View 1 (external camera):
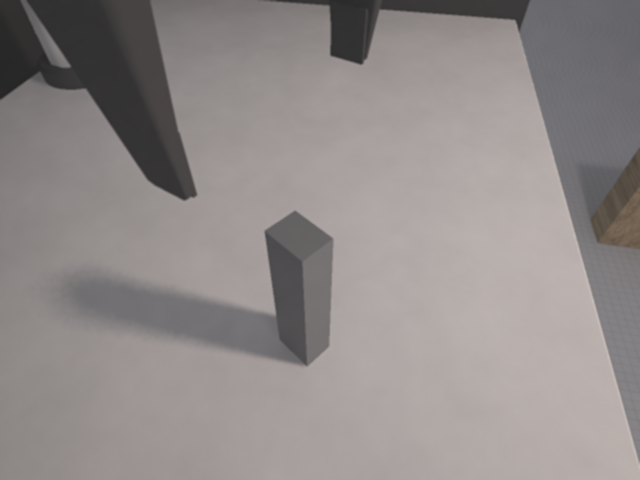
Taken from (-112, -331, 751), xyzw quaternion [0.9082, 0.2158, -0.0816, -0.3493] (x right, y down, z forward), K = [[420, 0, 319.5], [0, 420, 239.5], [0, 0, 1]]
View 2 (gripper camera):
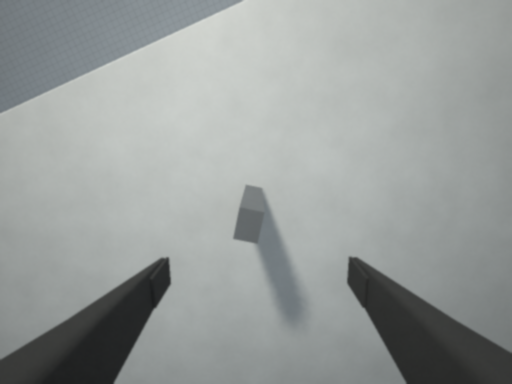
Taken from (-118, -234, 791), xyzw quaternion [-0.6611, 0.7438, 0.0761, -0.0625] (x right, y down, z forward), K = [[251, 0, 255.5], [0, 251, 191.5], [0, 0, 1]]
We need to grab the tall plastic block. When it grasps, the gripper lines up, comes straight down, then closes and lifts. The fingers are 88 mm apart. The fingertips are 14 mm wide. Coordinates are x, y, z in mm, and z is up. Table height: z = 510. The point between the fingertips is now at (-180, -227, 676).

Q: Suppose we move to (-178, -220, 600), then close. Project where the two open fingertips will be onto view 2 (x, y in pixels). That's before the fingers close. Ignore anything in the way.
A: (194, 220) and (305, 220)

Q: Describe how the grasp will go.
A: It's held firmly, and lifts cleanly.

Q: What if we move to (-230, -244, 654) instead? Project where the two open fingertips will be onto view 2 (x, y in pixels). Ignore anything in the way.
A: (225, 323) and (367, 322)

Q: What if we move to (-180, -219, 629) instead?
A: (183, 237) and (311, 236)

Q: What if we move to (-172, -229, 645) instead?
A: (189, 233) and (332, 232)

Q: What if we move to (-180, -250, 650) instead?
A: (224, 244) and (372, 243)

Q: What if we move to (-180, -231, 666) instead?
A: (184, 259) and (348, 258)

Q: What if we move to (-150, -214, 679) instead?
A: (130, 216) and (319, 215)

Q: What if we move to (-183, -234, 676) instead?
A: (185, 274) and (361, 273)
